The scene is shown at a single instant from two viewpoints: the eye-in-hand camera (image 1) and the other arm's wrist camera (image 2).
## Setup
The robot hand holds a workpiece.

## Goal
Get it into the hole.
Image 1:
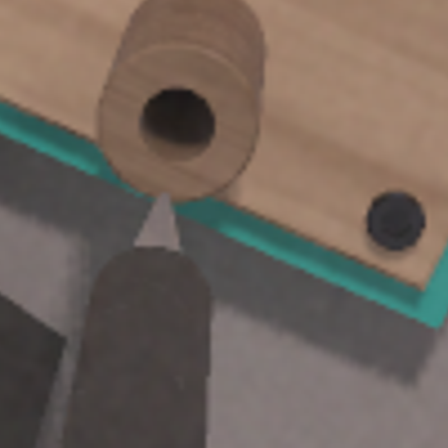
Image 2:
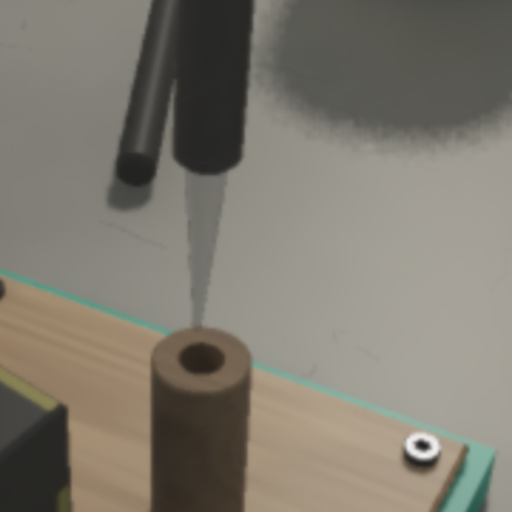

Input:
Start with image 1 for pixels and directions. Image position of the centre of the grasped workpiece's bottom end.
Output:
(163, 199)
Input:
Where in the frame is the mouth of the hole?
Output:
(177, 124)
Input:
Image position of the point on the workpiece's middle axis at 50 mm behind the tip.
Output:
(136, 428)
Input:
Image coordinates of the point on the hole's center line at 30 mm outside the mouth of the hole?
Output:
(154, 227)
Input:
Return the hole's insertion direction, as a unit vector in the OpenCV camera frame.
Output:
[0.00, -0.16, 0.99]
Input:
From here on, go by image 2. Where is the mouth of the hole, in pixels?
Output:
(201, 358)
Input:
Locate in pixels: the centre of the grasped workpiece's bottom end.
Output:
(196, 328)
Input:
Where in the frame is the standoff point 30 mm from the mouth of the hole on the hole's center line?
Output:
(207, 169)
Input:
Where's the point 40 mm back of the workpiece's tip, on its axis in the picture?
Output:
(213, 51)
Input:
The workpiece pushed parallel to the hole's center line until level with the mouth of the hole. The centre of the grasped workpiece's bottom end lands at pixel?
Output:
(195, 379)
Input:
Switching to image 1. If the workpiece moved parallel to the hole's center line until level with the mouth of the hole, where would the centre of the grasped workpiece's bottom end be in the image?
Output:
(169, 171)
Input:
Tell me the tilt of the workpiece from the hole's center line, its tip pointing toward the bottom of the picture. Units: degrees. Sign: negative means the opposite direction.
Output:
0
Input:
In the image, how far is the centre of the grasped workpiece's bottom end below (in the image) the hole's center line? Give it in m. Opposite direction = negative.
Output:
0.0038
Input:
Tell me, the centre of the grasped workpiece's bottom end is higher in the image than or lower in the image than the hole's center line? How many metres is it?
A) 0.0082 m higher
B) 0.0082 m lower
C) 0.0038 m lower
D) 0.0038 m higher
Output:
C
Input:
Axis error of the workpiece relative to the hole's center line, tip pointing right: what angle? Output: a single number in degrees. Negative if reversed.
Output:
-1
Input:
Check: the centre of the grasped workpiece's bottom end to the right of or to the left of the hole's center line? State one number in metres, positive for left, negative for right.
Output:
0.0006
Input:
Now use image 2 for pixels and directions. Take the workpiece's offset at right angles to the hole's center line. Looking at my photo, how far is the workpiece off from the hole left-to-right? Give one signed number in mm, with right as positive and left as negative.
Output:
-0.7 mm
